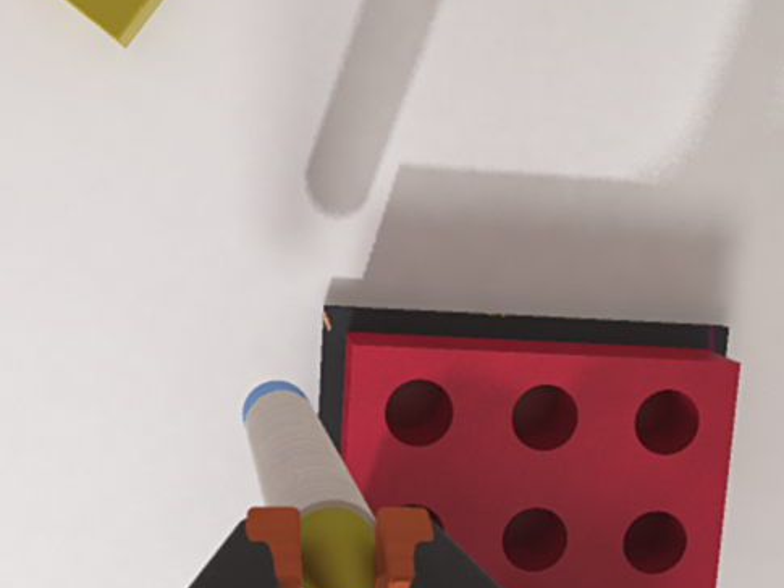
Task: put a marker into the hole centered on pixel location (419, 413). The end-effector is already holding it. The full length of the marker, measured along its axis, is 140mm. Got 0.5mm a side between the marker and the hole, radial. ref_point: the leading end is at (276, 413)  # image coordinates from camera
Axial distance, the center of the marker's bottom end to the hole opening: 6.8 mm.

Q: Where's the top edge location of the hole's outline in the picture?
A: (419, 378)
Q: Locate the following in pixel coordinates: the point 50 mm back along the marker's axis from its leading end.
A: (296, 463)
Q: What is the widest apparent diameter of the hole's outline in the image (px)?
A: 69 px
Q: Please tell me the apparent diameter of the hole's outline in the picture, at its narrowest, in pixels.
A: 67 px
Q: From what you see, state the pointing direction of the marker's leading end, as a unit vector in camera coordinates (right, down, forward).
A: [-0.21, -0.18, 0.96]
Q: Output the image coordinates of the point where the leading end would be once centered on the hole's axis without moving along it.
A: (422, 418)
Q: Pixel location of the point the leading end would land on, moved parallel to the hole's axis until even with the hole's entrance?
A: (276, 407)
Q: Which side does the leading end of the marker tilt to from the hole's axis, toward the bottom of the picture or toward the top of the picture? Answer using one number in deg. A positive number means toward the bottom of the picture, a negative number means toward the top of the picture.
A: -1
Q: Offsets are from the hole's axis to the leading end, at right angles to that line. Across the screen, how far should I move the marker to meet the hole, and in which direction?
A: 36.4 mm to the right
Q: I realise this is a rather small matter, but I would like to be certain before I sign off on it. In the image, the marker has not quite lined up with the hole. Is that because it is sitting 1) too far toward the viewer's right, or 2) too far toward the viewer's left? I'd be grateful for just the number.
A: 2
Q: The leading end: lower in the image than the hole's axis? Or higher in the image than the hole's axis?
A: Higher
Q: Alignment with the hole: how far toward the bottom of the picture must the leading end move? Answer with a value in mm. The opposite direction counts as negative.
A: 2.3
